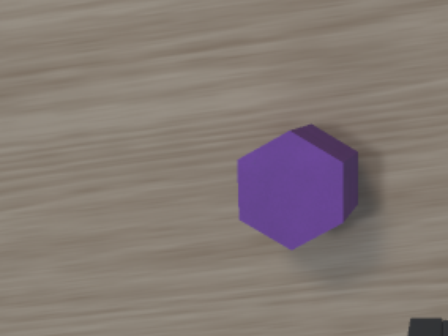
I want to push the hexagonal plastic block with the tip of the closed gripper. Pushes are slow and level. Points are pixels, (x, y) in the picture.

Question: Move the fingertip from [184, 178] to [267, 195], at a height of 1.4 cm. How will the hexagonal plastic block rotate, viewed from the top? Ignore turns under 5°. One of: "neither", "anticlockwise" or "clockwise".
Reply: anticlockwise
